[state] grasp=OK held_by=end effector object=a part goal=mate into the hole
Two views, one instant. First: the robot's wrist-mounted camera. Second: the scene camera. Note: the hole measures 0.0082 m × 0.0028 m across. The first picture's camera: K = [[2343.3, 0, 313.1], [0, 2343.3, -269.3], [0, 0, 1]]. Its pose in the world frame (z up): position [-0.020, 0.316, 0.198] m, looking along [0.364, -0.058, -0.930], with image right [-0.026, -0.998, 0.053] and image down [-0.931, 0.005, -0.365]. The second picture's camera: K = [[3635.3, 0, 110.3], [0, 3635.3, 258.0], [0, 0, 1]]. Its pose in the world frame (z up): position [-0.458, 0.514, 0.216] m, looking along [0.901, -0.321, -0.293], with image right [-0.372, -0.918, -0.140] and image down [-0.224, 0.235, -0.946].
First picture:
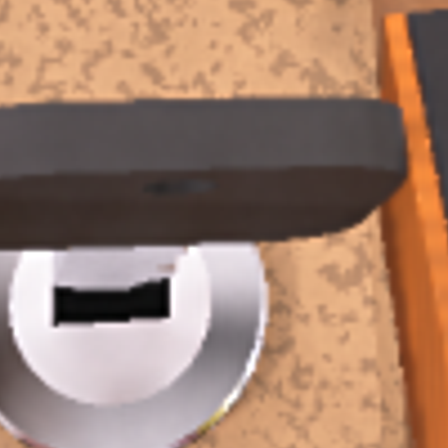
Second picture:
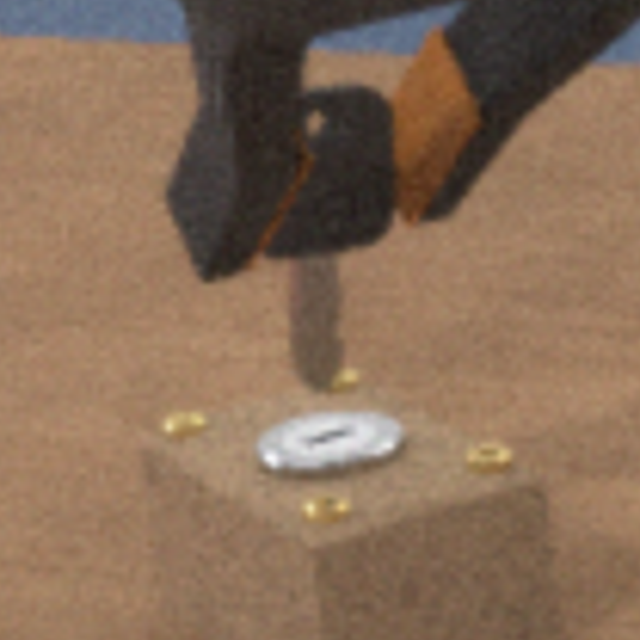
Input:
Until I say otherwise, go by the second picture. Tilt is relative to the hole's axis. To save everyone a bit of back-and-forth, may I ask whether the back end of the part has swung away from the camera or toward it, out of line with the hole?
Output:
Away

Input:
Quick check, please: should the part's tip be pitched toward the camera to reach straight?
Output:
No

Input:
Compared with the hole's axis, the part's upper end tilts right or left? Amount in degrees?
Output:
6 deg right

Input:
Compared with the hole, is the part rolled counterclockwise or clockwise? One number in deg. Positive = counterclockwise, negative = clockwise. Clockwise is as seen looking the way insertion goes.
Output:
0

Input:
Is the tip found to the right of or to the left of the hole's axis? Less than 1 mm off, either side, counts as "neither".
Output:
neither

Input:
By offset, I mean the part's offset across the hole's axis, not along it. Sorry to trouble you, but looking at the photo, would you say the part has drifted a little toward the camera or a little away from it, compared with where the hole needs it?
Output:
away

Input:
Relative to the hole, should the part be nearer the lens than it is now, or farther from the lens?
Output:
Nearer
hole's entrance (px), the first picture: [110, 301]
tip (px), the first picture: [108, 270]
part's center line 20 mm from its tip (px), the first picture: [139, 219]
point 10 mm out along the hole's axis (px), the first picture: [106, 280]
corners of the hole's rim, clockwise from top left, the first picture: [50, 284], [169, 277], [171, 318], [51, 326]
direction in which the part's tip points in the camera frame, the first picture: [-0.17, 0.36, 0.92]
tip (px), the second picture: [319, 389]
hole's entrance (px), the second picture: [328, 436]
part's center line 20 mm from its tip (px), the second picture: [317, 257]
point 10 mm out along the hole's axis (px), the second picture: [320, 372]
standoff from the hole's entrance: 7.0 mm
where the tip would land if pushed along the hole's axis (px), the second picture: [325, 434]
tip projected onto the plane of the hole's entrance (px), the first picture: [111, 285]

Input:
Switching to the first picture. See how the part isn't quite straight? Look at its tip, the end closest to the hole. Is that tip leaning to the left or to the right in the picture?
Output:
Left
